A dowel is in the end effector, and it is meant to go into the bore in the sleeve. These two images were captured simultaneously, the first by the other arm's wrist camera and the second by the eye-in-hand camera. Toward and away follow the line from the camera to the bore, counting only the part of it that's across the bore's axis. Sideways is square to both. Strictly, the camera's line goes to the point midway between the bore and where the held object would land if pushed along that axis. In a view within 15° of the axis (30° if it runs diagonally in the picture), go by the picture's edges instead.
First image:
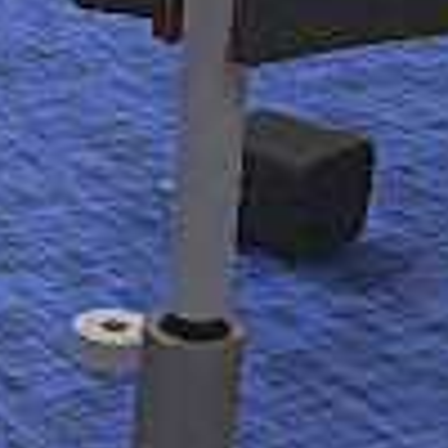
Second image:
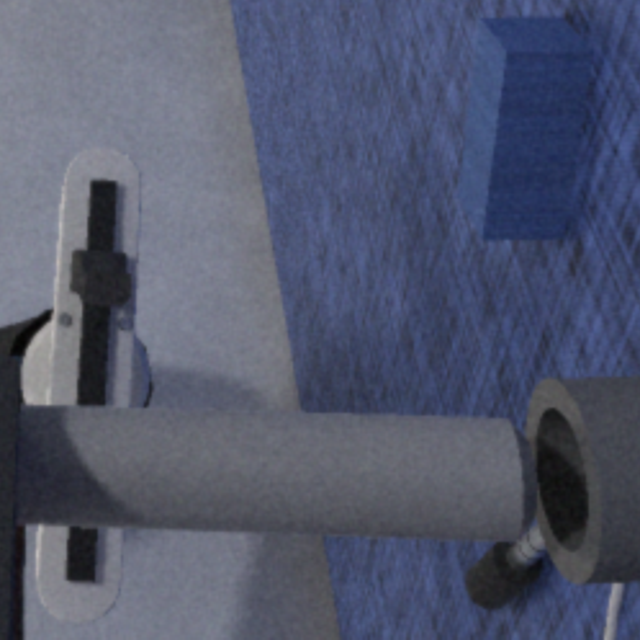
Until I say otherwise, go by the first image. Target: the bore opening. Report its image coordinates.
(194, 326)
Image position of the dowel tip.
(197, 312)
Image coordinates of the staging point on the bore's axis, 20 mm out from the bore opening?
(207, 220)
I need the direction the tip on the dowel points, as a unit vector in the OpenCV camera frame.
[0.01, 0.81, 0.58]
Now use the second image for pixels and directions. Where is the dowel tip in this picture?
(526, 479)
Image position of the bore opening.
(560, 478)
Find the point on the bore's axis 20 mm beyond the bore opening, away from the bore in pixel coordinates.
(352, 485)
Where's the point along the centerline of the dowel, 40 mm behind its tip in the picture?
(111, 466)
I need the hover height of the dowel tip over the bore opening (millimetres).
3.0 mm
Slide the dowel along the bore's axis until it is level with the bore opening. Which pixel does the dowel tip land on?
(557, 478)
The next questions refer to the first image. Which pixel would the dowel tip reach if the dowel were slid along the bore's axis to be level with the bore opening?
(195, 328)
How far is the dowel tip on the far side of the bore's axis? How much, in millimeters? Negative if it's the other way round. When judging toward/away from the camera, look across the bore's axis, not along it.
-0.7
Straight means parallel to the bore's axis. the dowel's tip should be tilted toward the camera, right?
yes
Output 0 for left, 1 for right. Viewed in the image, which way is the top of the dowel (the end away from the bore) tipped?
0
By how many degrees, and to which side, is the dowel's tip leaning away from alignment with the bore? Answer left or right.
2.4 degrees, right
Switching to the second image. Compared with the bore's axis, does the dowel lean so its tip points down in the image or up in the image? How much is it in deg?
Down, 3.5 degrees
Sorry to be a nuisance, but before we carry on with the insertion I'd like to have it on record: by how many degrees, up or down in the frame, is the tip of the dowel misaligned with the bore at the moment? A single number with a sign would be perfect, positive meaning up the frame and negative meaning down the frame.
-3.5°
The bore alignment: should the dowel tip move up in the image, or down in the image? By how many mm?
0.0 mm
